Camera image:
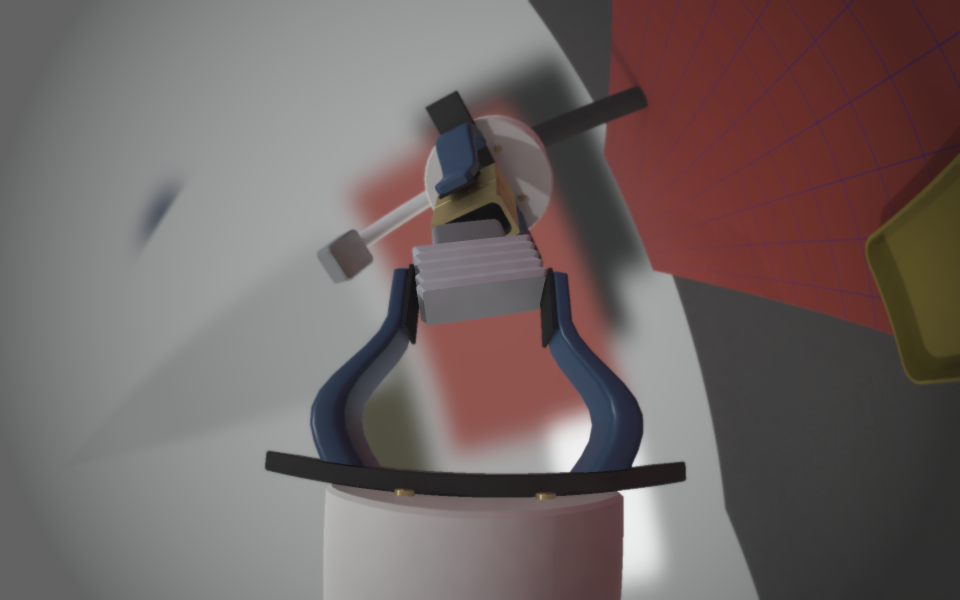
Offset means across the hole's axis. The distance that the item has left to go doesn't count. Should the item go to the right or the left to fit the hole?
It should go to the right.
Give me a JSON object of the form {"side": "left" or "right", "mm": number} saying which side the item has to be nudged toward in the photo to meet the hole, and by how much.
{"side": "right", "mm": 3.5}
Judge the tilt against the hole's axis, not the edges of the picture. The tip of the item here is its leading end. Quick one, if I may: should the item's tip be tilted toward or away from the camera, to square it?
Away
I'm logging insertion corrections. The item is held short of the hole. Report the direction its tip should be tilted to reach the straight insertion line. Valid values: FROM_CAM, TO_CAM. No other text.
FROM_CAM
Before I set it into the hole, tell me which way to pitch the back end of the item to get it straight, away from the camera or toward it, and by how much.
Toward the camera by 3°
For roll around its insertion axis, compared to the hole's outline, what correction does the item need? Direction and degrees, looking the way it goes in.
Counterclockwise 29°
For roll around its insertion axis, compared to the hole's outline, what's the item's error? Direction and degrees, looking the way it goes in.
Clockwise 29°
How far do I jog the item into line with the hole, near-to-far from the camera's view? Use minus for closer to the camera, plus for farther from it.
+6.3 mm
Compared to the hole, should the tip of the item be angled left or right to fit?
Right.
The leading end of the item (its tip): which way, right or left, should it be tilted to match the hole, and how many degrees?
Right, 12°
